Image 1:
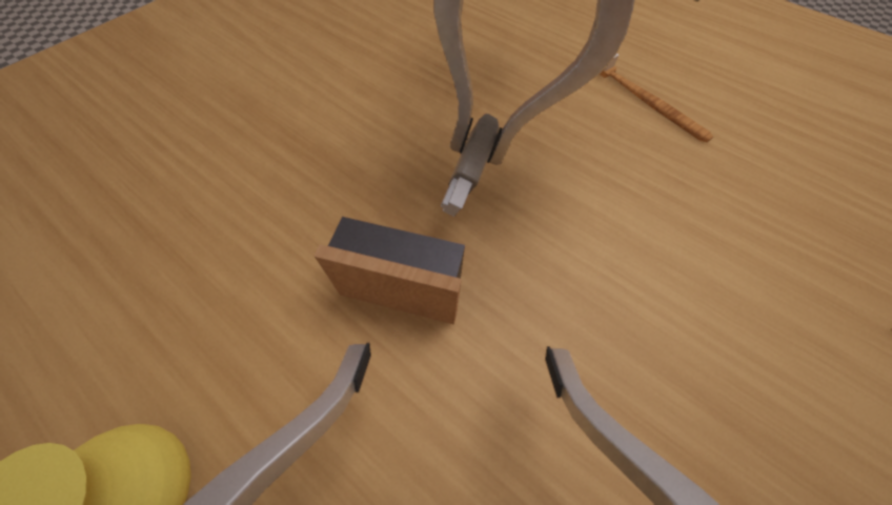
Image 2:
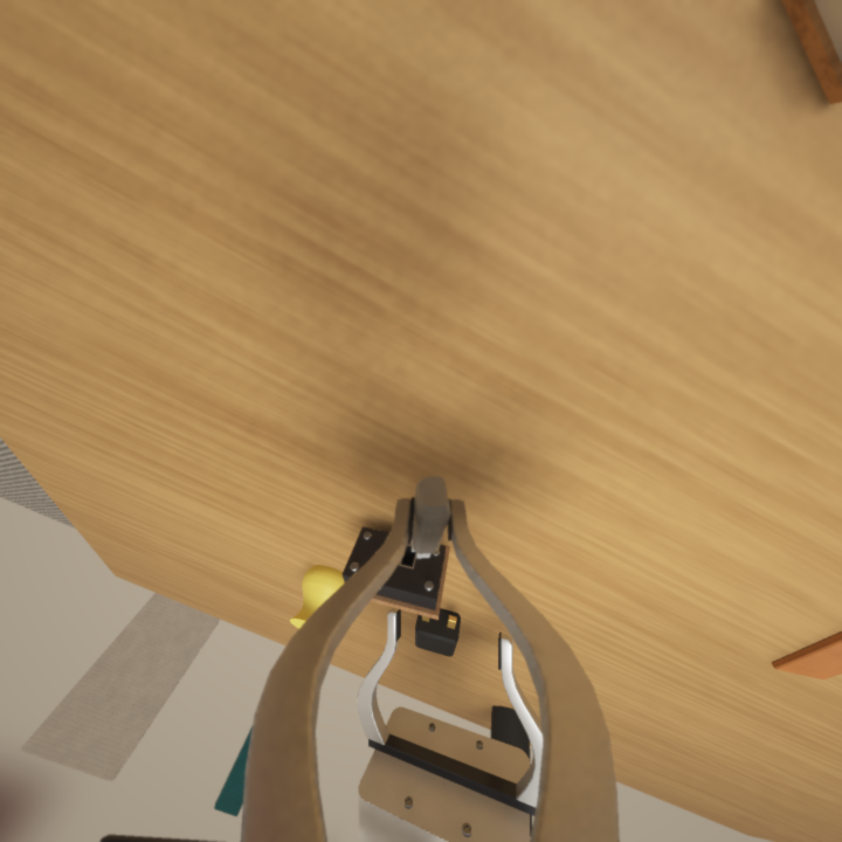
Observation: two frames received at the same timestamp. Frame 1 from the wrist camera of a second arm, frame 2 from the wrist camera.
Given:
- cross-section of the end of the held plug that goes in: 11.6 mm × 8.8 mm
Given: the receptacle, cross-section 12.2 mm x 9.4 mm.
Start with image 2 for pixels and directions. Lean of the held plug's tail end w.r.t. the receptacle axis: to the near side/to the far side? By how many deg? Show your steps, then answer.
If it were straight, the held plug would be seen about 28° from end-on
It's seen about 21° from end-on
Its tail end leans 28 - 21 = 7° to the near side, so its leading end points to the far side
Answer: Near side, 7 degrees

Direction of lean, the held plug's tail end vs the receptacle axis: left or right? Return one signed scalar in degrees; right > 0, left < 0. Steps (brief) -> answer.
Leading end at (422, 546)
50 mm back along its center line: (433, 499)
If it were straight, that would be at (423, 484)
The difference has a component of 8.7 px right
At about 2.46 px/mm, that's 8.7 / 2.46 = 3.5 mm
Its tail end leans asin(3.5 / 50) = 4° that way, so its leading end points left
Answer: 4

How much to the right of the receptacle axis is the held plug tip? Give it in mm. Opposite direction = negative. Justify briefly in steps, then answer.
Leading end at (422, 546), receptacle at (409, 555)
Gap along the axis ≈ 25.0 mm
Pushed straight in, it lands at (421, 568)
Its miss has a component of 12.3 px right
Scale that way ≈ 1.72 px/mm
Offset = 12.3 / 1.72 = 7.2 mm
Answer: 7.2

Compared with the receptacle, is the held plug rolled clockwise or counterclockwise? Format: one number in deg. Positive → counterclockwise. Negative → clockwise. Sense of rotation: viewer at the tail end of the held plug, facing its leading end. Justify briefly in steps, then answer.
Across its leading end, its midline runs from (413, 547) to (430, 545)
Matched to the receptacle, that would run from (413, 544) to (430, 548)
So it's rolled about 19° counterclockwise
Answer: 19

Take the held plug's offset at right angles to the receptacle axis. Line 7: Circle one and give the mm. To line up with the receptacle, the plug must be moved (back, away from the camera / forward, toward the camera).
Back, away from the camera, 7.6 mm

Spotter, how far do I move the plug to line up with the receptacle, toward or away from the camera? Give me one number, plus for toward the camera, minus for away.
-7.6 mm
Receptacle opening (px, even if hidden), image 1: (420, 255)
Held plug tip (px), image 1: (451, 209)
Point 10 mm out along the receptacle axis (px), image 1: (426, 237)
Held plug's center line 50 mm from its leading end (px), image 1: (484, 132)
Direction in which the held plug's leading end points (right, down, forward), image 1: [-0.35, 0.87, -0.35]
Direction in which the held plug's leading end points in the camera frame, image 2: [-0.08, 0.68, 0.73]
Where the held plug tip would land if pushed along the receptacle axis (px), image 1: (438, 253)

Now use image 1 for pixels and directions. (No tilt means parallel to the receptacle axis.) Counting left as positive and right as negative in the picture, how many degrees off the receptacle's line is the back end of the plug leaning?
-5°

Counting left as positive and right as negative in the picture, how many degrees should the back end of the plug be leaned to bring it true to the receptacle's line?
5°

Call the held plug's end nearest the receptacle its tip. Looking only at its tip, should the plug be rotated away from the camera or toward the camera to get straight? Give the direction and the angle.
Toward the camera, 7°

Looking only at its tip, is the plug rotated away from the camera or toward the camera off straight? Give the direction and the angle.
Away from the camera, 7°
